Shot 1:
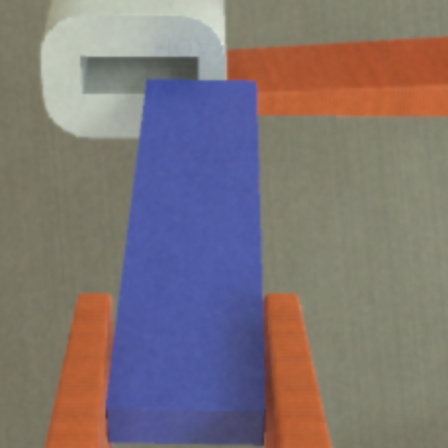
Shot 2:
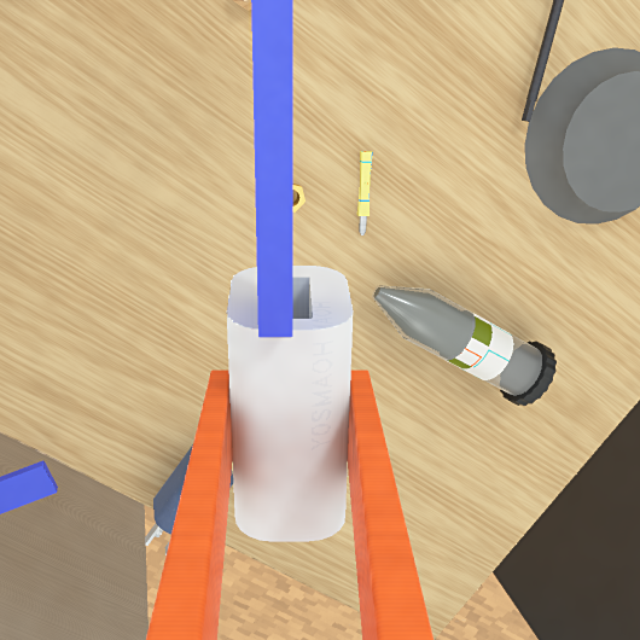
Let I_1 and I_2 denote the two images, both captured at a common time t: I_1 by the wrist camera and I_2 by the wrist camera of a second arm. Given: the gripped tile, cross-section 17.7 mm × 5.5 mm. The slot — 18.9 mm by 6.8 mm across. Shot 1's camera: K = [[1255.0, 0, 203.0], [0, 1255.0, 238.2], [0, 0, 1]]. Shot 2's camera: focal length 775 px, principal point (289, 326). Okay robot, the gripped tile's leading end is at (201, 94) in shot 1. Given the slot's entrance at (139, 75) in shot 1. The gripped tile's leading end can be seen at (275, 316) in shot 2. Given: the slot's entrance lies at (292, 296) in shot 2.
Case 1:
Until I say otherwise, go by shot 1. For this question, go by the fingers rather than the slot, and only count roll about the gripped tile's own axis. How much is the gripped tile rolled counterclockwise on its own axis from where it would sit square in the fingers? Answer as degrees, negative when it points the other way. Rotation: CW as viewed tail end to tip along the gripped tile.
0.0
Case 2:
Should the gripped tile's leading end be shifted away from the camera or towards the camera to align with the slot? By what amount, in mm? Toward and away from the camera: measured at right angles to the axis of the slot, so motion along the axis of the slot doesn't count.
towards, 2.6 mm
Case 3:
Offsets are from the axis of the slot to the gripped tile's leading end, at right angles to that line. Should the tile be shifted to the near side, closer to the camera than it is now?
Yes
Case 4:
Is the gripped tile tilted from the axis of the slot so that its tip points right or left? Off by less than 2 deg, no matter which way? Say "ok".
ok
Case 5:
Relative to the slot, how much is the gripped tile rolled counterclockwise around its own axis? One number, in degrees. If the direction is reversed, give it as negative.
0.0
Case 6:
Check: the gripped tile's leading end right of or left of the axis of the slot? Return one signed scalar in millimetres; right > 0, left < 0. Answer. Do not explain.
+10.1
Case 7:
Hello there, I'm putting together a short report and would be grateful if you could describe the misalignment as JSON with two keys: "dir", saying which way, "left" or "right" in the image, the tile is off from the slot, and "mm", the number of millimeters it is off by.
{"dir": "right", "mm": 10.1}
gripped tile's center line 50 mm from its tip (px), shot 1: (192, 278)
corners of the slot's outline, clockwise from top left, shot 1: (80, 56), (198, 56), (198, 94), (82, 93)
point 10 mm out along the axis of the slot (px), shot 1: (137, 105)
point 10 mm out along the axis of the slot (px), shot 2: (292, 245)
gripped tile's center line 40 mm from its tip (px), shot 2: (273, 72)
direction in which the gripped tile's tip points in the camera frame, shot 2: [0.00, 0.91, 0.41]
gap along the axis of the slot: 0.8 mm
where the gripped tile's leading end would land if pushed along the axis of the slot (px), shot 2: (275, 320)
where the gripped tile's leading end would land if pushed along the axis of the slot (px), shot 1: (201, 92)
